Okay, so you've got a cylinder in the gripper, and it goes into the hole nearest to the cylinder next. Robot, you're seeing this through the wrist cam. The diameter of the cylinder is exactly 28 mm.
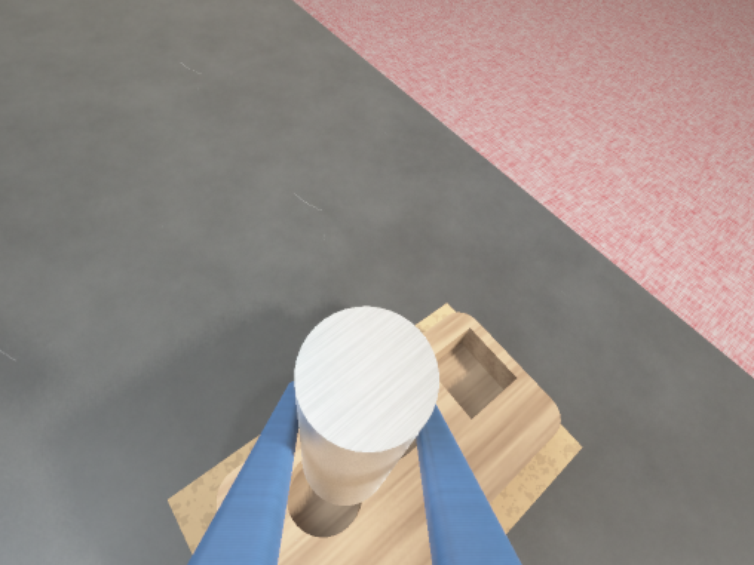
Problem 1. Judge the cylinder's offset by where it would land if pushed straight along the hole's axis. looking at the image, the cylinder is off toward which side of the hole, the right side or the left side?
the right side
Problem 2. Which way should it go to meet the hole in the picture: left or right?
Left
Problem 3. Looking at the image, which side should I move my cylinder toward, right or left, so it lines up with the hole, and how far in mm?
Left, 4.4 mm
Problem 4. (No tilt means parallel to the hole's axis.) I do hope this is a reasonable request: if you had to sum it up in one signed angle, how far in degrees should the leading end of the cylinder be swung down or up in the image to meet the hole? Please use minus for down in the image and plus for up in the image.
-4°
